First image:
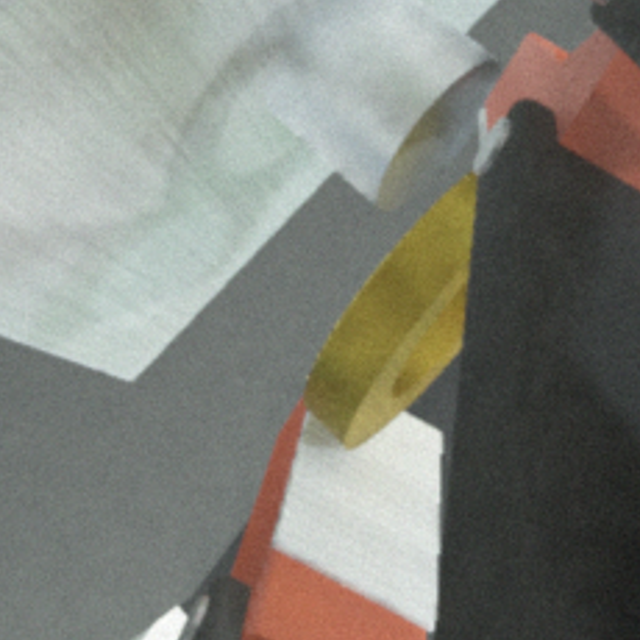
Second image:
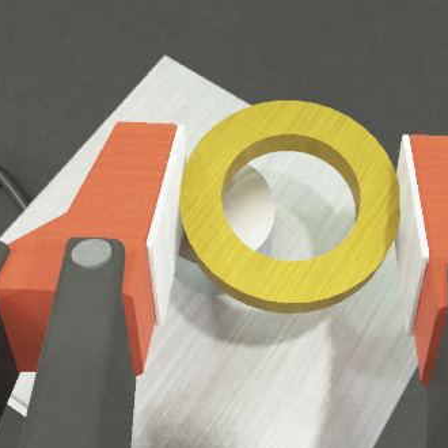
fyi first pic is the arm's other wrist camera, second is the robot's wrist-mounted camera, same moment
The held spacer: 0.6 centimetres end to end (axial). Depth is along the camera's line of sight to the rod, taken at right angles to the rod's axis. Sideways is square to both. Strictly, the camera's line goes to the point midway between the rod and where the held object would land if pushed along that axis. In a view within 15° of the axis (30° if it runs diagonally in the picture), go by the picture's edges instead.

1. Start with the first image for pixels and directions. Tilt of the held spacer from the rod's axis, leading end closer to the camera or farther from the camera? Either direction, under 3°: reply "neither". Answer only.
neither
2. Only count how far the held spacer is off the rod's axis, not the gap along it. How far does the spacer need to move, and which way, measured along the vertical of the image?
12.5 mm toward the top
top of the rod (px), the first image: (442, 135)
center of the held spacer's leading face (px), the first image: (421, 274)
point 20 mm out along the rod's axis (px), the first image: (590, 257)
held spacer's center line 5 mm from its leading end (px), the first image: (457, 307)
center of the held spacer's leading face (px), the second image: (289, 209)
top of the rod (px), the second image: (215, 208)
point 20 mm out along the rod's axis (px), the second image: (211, 153)
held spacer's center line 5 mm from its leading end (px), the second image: (291, 196)
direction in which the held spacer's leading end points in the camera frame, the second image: [-0.09, 0.45, 0.89]
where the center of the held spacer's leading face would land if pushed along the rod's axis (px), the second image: (286, 227)
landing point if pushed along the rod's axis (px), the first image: (370, 228)
